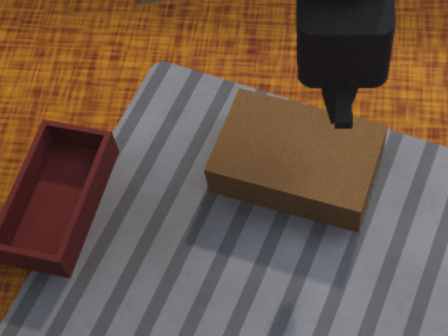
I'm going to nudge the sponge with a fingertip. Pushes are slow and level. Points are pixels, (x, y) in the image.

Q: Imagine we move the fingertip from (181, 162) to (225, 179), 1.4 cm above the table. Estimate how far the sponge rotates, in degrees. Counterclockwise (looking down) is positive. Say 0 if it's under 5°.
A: 11
